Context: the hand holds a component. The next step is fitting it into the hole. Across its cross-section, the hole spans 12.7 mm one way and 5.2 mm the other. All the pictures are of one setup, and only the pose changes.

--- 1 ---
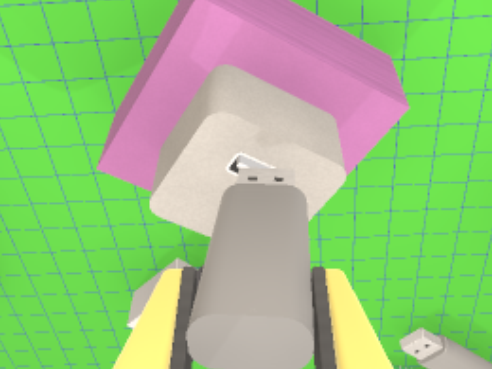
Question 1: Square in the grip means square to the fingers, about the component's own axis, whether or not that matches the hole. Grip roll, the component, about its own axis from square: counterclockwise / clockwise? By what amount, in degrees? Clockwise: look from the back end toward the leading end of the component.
1° clockwise
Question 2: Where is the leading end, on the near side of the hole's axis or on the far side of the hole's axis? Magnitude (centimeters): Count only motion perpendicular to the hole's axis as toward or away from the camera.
0.3 cm to the near side
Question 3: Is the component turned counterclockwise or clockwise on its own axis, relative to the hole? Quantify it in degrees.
31° counterclockwise
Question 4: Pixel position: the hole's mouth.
[258, 172]
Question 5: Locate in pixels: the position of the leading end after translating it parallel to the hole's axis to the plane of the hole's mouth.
[266, 164]

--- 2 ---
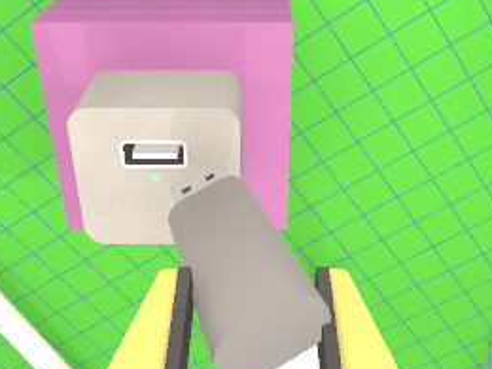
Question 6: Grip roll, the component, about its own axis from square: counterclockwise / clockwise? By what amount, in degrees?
24° counterclockwise
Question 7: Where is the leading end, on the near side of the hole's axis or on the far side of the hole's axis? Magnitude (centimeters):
0.3 cm to the far side
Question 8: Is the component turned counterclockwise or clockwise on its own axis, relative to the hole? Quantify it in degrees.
23° counterclockwise
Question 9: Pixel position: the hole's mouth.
[153, 154]
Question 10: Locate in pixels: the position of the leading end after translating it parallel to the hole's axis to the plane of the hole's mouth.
[198, 175]

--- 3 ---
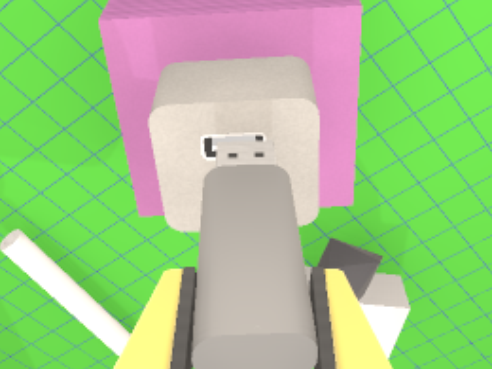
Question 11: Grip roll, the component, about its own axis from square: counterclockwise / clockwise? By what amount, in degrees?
0°
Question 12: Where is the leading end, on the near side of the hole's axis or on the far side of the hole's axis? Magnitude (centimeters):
0.1 cm to the near side
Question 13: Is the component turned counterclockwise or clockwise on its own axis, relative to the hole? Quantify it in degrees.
3° clockwise
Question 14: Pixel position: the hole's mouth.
[233, 146]
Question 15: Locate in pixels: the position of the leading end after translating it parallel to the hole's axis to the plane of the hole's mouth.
[245, 143]

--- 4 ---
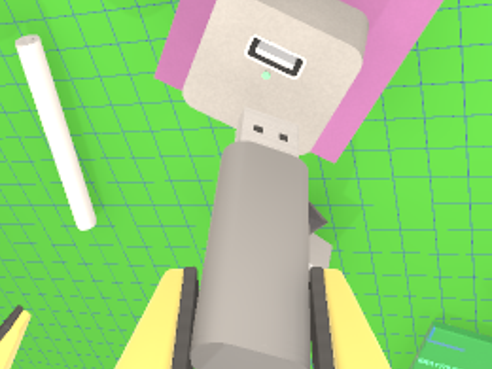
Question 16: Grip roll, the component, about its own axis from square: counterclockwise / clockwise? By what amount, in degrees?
21° clockwise
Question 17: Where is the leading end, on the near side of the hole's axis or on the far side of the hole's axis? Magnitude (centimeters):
0.3 cm to the far side
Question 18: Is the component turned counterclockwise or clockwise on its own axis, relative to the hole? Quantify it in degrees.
0°
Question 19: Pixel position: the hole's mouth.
[275, 57]
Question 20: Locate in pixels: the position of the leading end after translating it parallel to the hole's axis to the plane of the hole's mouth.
[287, 73]

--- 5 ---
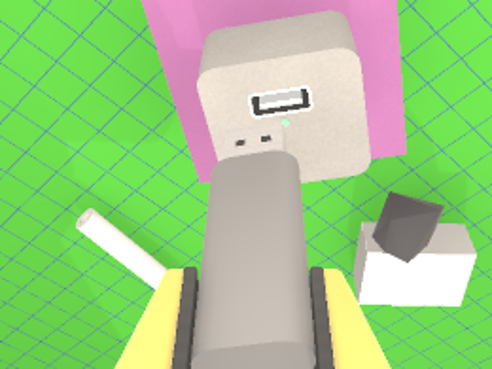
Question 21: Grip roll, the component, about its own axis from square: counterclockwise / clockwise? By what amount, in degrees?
12° counterclockwise
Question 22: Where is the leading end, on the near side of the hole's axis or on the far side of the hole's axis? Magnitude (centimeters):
0.1 cm to the far side
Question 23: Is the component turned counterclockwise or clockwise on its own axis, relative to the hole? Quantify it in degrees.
1° counterclockwise
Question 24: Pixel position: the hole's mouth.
[280, 102]
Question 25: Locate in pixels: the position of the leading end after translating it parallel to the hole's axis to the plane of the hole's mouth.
[256, 105]

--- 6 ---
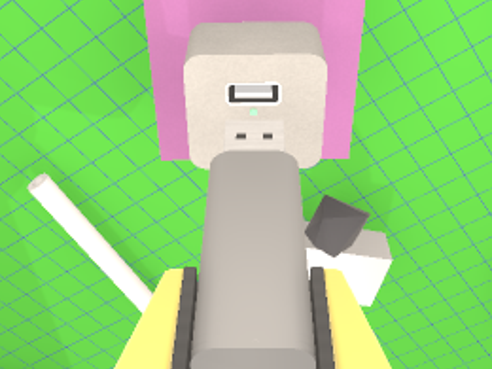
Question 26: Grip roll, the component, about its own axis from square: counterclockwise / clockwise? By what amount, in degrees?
0°
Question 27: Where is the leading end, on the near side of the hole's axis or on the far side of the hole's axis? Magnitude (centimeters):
0.8 cm to the near side
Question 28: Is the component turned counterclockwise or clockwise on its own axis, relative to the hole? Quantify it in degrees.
0°
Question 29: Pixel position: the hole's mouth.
[253, 93]
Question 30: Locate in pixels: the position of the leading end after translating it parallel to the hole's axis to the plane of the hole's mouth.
[253, 66]

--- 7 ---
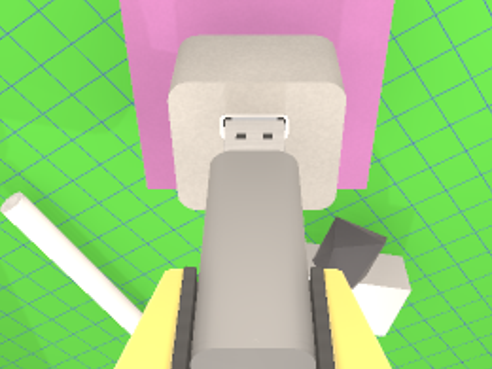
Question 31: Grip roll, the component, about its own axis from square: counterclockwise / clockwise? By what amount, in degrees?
0°
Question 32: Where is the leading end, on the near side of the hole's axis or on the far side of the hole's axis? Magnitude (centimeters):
0.0 cm
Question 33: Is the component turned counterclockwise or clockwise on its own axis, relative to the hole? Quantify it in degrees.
0°
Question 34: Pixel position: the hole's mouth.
[254, 127]
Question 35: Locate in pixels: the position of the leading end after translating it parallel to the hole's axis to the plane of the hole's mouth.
[254, 127]

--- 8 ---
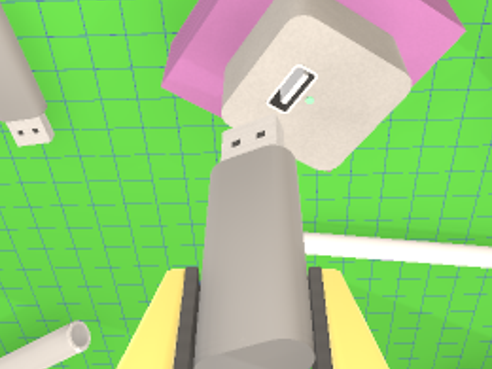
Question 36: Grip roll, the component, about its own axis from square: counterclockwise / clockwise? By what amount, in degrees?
24° counterclockwise
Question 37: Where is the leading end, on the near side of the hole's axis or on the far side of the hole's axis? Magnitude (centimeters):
0.4 cm to the near side
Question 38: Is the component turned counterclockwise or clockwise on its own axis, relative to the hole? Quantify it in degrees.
33° clockwise
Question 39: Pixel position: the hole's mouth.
[291, 89]
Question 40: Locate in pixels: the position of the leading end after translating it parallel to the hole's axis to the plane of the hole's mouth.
[253, 77]
